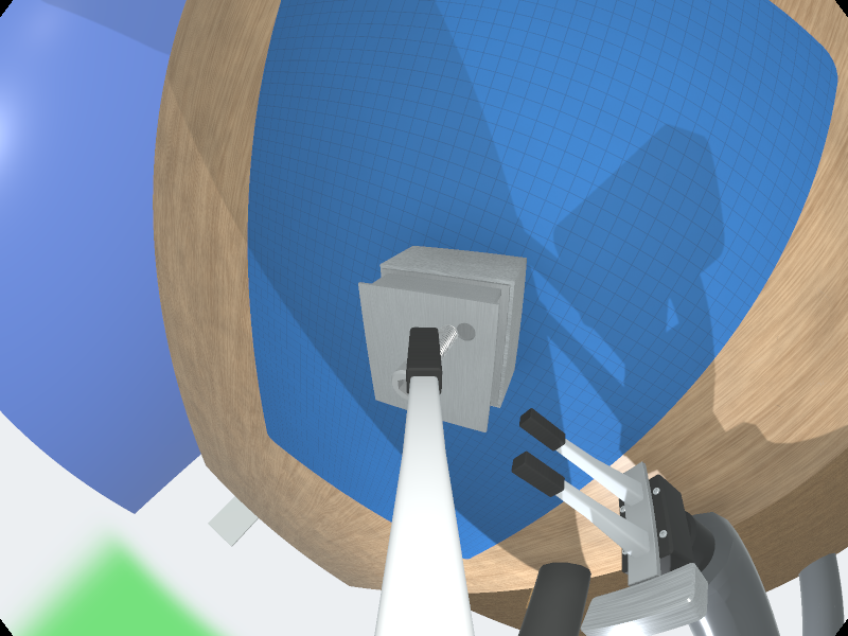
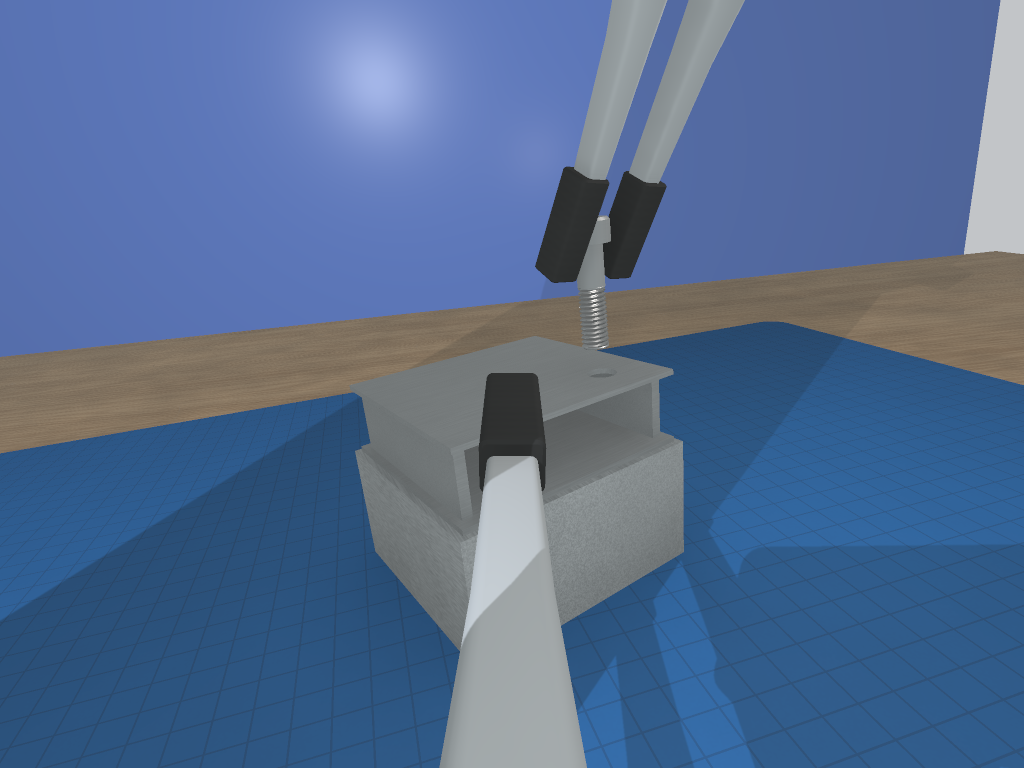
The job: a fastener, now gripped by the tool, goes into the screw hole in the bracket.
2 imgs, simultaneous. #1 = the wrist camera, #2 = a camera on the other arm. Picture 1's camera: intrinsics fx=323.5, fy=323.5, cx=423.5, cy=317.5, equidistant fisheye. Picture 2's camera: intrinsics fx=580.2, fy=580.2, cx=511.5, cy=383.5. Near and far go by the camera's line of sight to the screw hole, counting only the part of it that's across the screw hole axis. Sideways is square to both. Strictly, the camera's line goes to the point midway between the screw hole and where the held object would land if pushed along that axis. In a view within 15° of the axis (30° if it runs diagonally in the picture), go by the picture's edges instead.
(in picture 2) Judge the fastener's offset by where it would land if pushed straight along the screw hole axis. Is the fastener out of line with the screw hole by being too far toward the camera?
No
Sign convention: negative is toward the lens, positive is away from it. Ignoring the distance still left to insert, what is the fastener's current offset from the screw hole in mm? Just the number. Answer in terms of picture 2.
5
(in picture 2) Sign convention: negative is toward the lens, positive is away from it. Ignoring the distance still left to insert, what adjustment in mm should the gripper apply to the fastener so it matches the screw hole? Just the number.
-5
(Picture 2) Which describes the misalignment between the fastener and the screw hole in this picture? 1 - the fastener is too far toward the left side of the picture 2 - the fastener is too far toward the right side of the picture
1
